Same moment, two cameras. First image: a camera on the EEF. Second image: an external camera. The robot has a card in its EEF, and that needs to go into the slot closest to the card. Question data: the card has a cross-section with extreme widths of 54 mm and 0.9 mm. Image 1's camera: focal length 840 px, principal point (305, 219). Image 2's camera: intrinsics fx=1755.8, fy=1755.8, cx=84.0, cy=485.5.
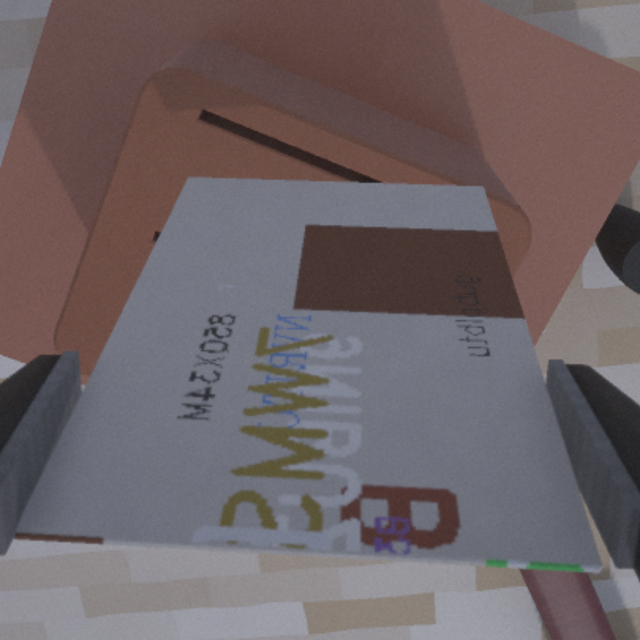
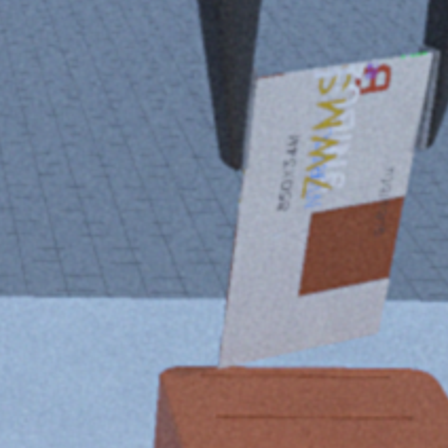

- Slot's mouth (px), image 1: (334, 168)
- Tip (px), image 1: (334, 183)
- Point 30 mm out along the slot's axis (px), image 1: (337, 218)
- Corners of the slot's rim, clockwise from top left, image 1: (203, 109), (465, 216), (460, 225), (199, 119)
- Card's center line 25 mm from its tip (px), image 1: (329, 246)
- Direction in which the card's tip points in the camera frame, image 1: [0.07, -0.43, 0.90]
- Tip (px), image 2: (299, 350)
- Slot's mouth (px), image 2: (295, 375)
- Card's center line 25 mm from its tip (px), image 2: (312, 273)
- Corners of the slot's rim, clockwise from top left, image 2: (201, 373), (387, 374), (389, 378), (202, 376)
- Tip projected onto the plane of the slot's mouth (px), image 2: (296, 376)
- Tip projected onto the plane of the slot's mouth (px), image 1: (333, 171)
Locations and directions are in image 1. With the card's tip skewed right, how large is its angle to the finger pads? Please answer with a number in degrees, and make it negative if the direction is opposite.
3
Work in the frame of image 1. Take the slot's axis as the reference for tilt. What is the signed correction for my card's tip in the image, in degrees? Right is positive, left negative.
-3°
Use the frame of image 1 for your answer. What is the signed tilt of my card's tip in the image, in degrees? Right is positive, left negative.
3°
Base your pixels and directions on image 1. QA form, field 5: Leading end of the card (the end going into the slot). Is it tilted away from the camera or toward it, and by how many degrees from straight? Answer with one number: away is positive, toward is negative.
-7°
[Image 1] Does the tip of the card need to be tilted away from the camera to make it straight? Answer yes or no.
yes
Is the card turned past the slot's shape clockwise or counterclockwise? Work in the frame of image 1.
counterclockwise
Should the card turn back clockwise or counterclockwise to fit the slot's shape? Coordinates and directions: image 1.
clockwise
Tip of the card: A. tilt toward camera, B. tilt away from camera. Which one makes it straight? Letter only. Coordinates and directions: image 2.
A
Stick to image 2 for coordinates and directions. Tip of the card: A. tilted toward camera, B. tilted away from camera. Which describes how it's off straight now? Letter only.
B
